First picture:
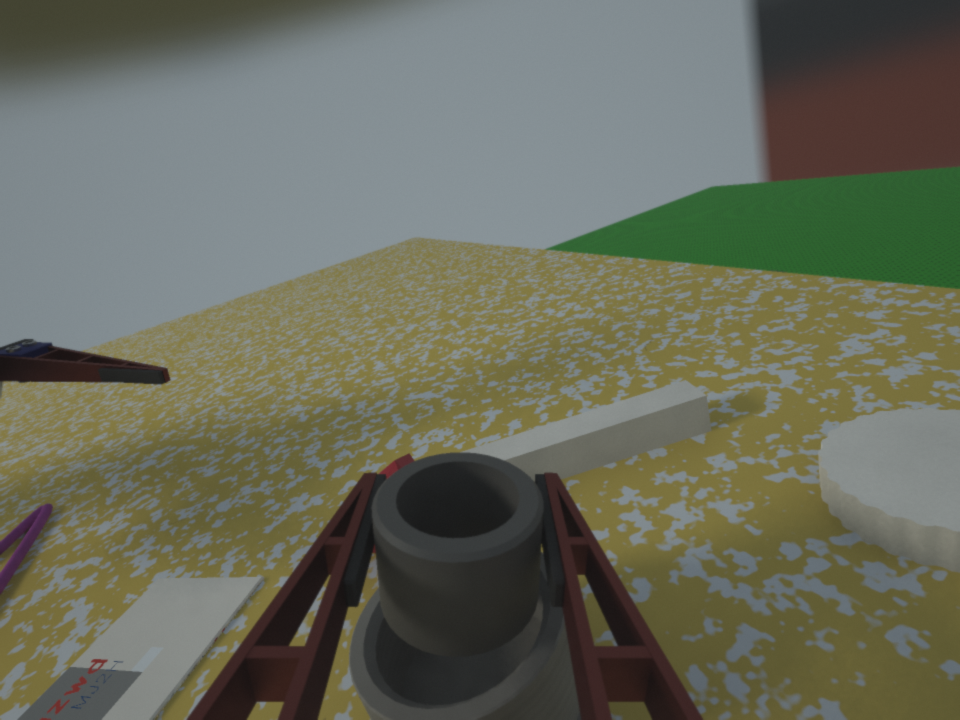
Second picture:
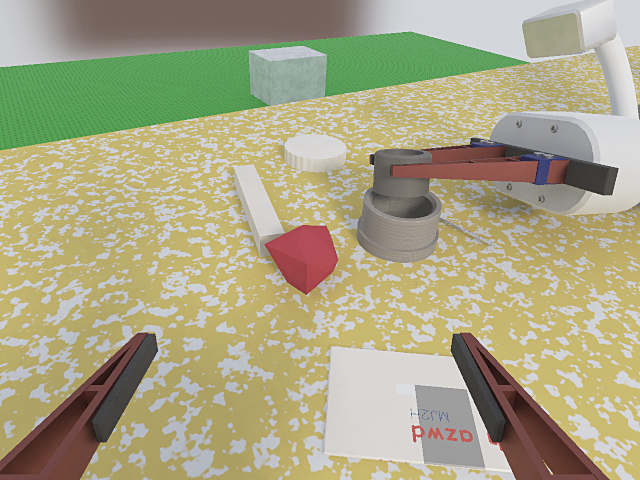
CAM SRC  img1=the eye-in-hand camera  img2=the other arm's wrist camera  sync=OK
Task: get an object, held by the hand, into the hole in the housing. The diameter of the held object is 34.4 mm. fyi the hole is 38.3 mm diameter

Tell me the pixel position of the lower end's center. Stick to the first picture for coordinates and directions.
(459, 585)
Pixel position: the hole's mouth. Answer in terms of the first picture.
(455, 612)
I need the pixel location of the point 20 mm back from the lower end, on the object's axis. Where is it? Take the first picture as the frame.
(458, 511)
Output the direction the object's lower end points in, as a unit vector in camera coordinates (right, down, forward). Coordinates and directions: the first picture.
[0.00, 0.93, 0.38]
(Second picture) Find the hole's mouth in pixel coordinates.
(402, 200)
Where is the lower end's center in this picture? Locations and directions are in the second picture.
(400, 190)
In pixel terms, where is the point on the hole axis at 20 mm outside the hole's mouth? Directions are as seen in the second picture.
(407, 171)
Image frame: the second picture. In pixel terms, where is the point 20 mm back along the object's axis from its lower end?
(402, 158)
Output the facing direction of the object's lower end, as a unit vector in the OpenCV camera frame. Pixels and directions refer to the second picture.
[0.00, 0.94, 0.34]
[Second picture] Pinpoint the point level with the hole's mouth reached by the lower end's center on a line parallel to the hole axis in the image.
(399, 198)
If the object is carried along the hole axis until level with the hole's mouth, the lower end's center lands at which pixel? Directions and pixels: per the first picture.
(467, 604)
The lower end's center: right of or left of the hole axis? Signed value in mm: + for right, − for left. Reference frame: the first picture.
+3
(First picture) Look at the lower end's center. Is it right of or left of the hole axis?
Right
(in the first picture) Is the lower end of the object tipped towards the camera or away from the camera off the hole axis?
Away
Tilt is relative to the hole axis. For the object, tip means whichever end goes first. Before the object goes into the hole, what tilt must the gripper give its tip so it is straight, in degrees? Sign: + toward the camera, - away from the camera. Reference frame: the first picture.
+6°
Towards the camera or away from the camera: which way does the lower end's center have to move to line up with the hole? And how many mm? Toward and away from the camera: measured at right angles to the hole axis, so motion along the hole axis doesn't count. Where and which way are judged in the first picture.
Towards, 1 mm
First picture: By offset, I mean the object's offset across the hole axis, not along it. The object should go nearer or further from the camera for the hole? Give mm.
Nearer, 1 mm.
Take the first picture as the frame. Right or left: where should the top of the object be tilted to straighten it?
left
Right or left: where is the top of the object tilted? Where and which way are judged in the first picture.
right
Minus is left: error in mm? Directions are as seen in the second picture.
-2 mm
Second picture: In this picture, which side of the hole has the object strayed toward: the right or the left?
It has strayed toward the left.
